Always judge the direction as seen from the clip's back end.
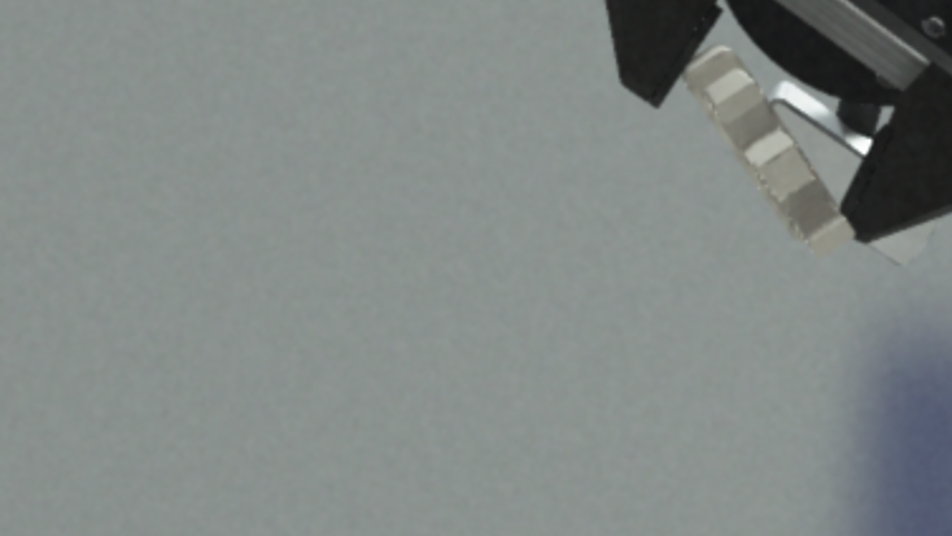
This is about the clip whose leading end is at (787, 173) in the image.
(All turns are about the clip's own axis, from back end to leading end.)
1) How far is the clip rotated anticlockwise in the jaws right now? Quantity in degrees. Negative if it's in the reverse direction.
22
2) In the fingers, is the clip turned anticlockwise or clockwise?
anticlockwise
